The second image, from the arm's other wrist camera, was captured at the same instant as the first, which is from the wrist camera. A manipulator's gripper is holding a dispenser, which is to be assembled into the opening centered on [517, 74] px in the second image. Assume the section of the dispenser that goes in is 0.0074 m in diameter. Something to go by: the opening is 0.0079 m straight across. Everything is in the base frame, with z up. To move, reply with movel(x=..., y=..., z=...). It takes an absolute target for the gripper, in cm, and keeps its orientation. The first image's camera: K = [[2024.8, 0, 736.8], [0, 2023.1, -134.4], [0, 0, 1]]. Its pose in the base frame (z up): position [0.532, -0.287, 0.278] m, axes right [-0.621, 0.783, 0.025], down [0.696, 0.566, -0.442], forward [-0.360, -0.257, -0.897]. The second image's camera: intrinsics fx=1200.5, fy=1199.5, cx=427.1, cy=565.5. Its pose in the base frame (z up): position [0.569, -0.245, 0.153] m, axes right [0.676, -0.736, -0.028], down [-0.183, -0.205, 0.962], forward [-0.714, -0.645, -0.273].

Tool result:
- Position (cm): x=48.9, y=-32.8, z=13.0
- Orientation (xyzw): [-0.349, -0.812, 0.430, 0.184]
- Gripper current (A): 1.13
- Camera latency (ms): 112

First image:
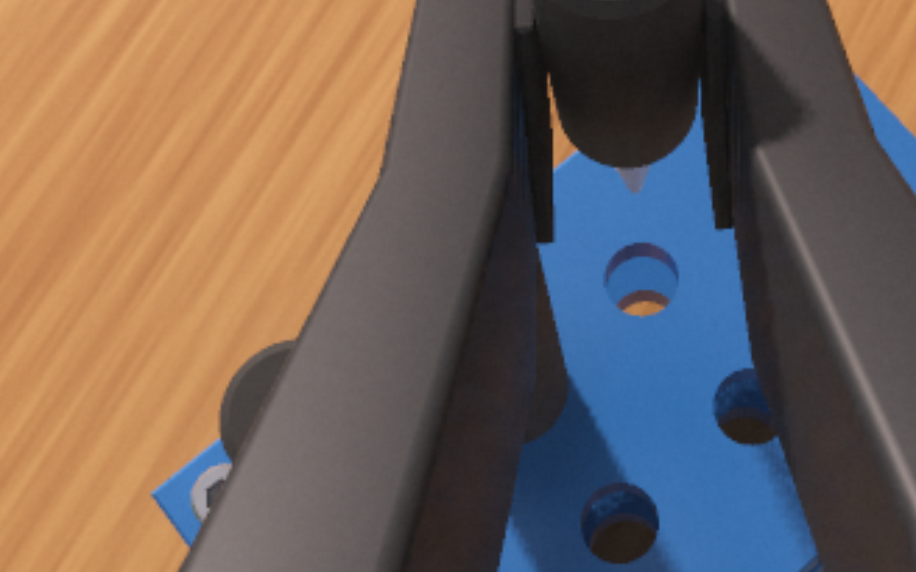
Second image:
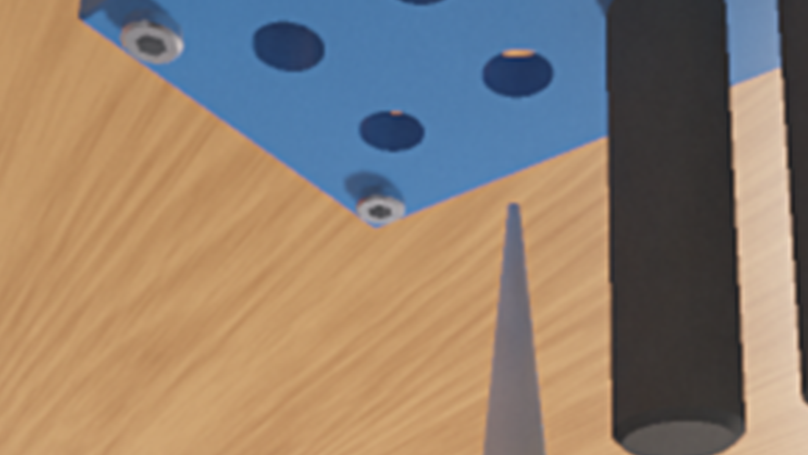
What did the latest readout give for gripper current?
1.13 A

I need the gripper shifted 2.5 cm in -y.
movel(x=48.9, y=-35.3, z=13.0)

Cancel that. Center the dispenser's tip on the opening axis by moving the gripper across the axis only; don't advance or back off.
movel(x=49.4, y=-32.4, z=13.0)
